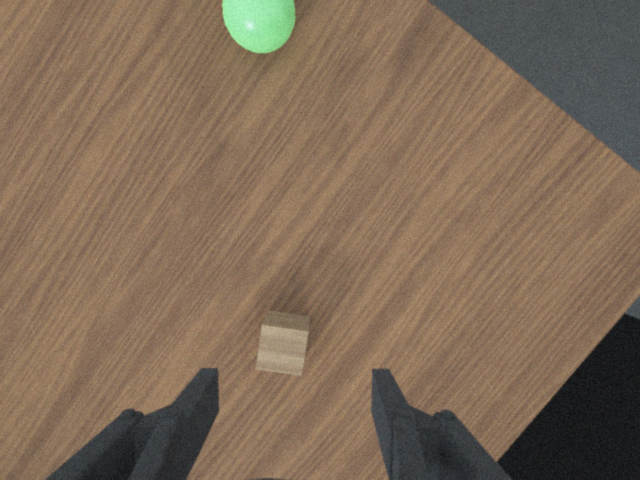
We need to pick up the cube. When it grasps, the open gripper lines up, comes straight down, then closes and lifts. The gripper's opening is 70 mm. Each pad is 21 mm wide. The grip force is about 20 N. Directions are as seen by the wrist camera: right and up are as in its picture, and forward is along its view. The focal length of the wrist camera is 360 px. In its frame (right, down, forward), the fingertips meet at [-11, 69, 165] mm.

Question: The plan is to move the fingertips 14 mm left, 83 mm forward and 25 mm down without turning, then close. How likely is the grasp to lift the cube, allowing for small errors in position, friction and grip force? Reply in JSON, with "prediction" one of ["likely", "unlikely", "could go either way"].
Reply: {"prediction": "could go either way"}

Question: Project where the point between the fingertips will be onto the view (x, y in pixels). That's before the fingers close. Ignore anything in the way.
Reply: [282, 376]

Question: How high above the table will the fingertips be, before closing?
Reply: 16 mm

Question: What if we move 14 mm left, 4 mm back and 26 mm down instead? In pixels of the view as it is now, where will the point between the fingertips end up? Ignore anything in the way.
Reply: [262, 452]

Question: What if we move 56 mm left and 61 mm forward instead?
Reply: [213, 349]

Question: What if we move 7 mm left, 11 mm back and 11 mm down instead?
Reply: [275, 428]

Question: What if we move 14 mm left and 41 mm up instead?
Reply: [265, 300]
